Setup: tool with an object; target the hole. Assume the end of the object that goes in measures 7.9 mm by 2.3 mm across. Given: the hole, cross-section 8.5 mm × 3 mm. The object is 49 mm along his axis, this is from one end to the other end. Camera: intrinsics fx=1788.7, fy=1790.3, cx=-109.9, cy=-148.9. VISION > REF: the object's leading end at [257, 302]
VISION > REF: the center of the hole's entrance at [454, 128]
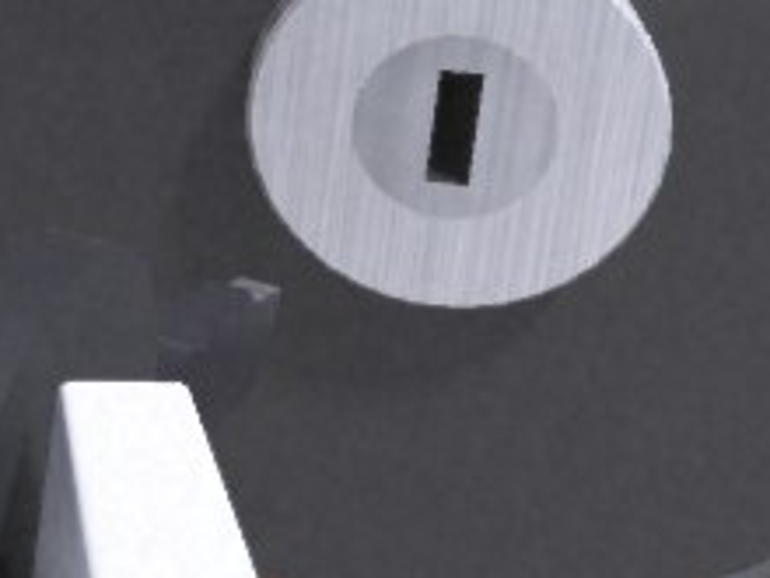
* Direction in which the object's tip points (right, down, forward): [0.44, -0.01, 0.90]
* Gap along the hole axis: 26 mm
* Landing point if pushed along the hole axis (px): [261, 120]

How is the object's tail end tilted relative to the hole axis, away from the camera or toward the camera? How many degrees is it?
Toward, 16 degrees

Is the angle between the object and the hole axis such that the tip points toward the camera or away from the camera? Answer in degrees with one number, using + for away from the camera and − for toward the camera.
16

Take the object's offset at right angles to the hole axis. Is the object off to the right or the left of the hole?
It's off to the left.

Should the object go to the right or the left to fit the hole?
It should go to the right.

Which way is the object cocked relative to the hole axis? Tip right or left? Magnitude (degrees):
Right, 12 degrees

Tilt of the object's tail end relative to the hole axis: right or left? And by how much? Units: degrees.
Left, 12 degrees
